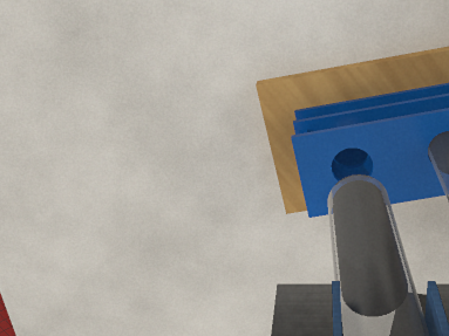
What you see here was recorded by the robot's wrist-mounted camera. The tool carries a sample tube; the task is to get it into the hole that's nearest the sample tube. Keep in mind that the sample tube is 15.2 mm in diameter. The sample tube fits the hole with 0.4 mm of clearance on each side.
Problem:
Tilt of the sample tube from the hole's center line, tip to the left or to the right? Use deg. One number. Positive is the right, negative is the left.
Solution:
-2.0
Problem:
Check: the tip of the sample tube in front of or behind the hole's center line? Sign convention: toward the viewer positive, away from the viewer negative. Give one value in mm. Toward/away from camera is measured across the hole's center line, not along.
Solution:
24.1
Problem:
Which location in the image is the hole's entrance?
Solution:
(352, 167)
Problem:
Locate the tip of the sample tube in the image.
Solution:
(357, 200)
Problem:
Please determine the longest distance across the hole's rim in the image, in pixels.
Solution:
42
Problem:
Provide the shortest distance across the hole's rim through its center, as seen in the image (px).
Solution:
38
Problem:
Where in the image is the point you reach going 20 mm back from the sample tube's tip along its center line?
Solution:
(366, 245)
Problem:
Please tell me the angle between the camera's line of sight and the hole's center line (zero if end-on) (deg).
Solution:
25.8
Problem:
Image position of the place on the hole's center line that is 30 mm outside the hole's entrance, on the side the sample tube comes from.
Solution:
(356, 207)
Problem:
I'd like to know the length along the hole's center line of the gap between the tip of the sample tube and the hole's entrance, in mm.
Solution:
69.0
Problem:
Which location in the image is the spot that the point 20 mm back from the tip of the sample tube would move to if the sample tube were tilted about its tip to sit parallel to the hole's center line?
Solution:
(363, 245)
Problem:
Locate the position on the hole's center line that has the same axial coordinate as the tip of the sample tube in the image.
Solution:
(365, 281)
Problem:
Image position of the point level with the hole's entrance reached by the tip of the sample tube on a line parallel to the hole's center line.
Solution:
(346, 107)
